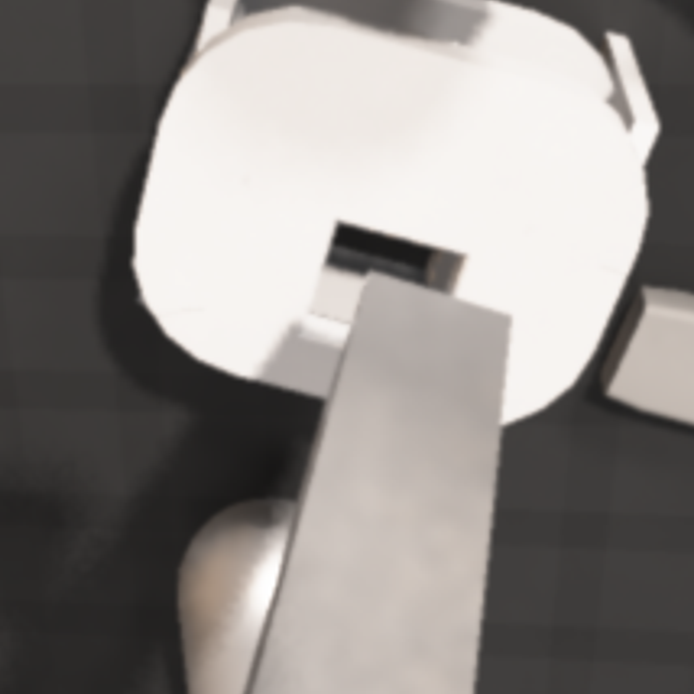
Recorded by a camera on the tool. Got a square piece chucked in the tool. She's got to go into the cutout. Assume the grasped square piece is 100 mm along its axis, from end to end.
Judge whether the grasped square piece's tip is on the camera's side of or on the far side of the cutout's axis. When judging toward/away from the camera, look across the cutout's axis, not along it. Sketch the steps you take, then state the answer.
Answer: Tip at (418, 352), cutout at (382, 296)
Gap along the axis ≈ 29.4 mm
Pushed straight in, it lands at (420, 236)
Its miss has a component of 61.2 px towards the camera
Scale that way ≈ 6.95 px/mm
Offset = 61.2 / 6.95 = 8.8 mm
Answer: Camera's side
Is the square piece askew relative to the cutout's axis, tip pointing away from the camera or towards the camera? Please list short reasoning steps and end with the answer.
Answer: If it were straight, the square piece would be seen about 30° from end-on
It's seen about 33° from end-on
Its rear end leans 33 - 30 = 3° away from the camera, so its tip points towards the camera
Answer: Towards
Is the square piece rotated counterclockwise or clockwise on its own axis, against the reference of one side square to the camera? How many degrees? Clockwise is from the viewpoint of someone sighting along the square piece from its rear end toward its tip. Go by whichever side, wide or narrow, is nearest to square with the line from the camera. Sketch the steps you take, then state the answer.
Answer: Across its tip, its midline runs from (349, 330) to (488, 374)
Square to the camera, that would run from (347, 338) to (491, 366)
So it's rolled about 8° clockwise
Answer: 8 deg clockwise
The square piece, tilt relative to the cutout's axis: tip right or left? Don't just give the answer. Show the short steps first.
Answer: Tip at (418, 352)
50 mm back along its center line: (354, 673)
If it were straight, that would be at (415, 660)
The difference has a component of 60.4 px left
At about 12.37 px/mm, that's 60.4 / 12.37 = 4.9 mm
Its rear end leans asin(4.9 / 50) = 6° that way, so its tip points right
Answer: Right
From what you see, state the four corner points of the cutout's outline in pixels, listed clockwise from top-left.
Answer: (336, 222), (466, 257), (425, 367), (301, 334)
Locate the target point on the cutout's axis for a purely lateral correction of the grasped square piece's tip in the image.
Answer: (374, 417)
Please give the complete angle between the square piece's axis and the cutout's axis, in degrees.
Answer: 6
